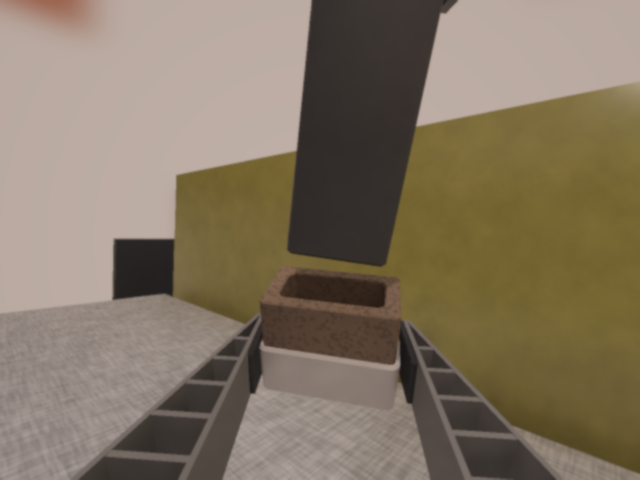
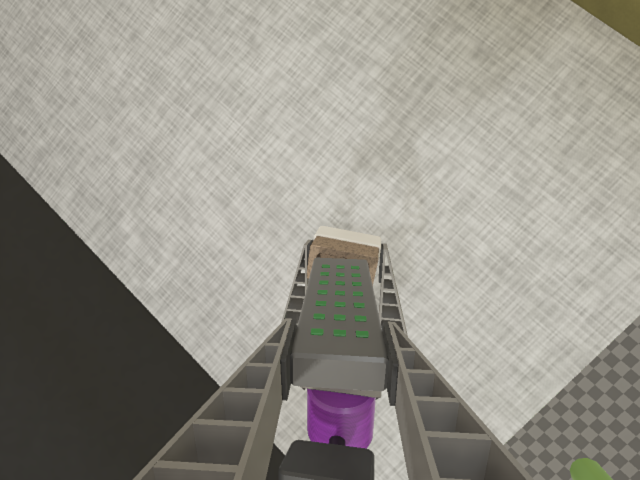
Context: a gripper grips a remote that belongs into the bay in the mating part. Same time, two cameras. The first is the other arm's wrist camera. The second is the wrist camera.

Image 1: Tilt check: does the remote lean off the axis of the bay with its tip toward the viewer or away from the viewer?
Toward
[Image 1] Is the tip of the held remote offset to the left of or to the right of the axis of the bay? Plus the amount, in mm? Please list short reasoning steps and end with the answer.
Tip at [336, 253], bay at [333, 288]
Gap along the axis ≈ 11.6 mm
Pushed straight in, it lands at [335, 280]
Its miss has a component of 2.0 px to the right
Scale that way ≈ 2.62 px/mm
Offset = 2.0 / 2.62 = 0.8 mm
Answer: 0.8 mm right
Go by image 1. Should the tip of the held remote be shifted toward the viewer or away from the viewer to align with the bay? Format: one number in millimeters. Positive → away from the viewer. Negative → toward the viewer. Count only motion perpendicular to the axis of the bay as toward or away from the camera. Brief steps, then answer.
Image 1: tip at [336, 253], bay at [333, 288]
Image 2: tip at [340, 268], bay at [341, 268]
Let g be the gap along the axis, d the offset away from image 1's camera, and s the offset to the right in image 1
s ≈ 0.8 mm
In image 1 it looks 13.0 mm out along the axis: 0.85 g + 0.53 d = 13.0
In image 2 it looks -0.1 mm out along the axis: 0.45 g - 0.87 d - 0.22 s = -0.1
Solving: g = 11.6 mm, d = 5.9 mm
Answer: -5.9
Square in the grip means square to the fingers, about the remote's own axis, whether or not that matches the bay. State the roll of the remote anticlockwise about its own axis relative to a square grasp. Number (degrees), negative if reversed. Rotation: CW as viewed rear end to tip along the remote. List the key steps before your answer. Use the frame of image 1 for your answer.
Across its tip, its midline runs from [292, 247] to [380, 260]
Square in the fingers, that would run from [291, 247] to [380, 260]
So it's rolled about 1° clockwise
Answer: -1
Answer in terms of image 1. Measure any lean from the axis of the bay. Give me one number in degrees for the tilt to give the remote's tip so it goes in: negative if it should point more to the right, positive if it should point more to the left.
-7°
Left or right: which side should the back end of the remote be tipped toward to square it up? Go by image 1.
Left
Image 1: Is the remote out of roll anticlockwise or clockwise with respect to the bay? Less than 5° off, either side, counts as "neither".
Anticlockwise
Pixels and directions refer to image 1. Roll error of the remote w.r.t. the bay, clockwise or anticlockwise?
Anticlockwise
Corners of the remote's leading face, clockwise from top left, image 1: [294, 241], [379, 254], [382, 267], [289, 253]
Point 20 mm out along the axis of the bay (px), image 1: [334, 239]
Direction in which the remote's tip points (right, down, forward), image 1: [-0.13, 0.93, 0.34]
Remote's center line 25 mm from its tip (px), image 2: [339, 283]
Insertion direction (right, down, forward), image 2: [0.19, -0.35, 0.92]
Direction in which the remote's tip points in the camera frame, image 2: [0.07, -0.29, 0.95]
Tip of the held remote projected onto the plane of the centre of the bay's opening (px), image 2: [342, 261]
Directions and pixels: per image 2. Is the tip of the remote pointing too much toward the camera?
No
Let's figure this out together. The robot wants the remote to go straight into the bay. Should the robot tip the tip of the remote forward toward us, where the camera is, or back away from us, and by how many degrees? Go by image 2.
Forward toward us, 6 degrees.
